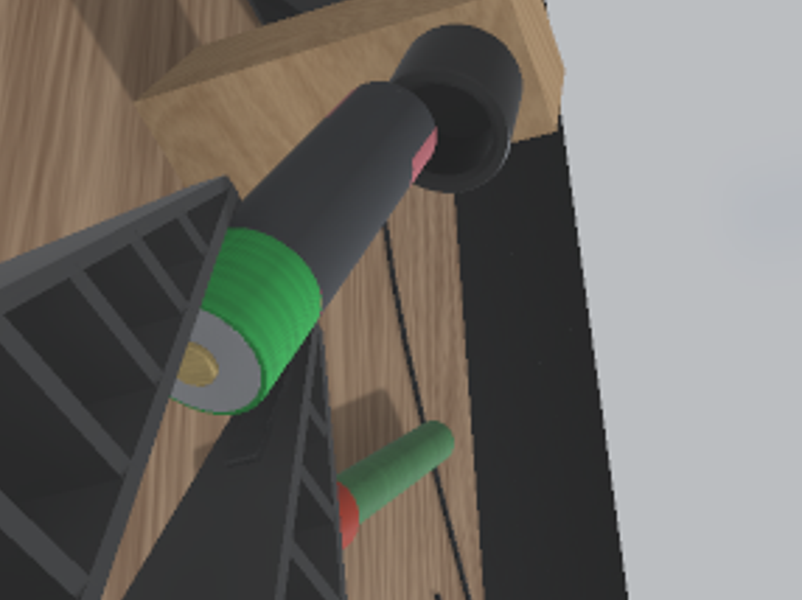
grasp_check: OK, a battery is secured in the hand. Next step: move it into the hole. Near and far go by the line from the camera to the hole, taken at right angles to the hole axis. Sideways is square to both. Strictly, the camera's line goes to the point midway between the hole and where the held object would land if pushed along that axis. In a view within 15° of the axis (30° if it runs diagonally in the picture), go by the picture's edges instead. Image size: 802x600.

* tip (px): [388, 127]
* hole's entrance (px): [441, 134]
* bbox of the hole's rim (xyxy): [390, 87, 491, 178]
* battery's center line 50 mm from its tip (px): [256, 286]
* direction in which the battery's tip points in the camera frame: [0.19, -0.52, 0.83]
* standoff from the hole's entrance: 4 mm
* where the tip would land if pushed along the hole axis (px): [393, 117]
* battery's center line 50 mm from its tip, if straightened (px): [301, 294]
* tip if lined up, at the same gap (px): [437, 144]

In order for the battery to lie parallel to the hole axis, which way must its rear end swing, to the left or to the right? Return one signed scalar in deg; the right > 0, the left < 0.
+6.7
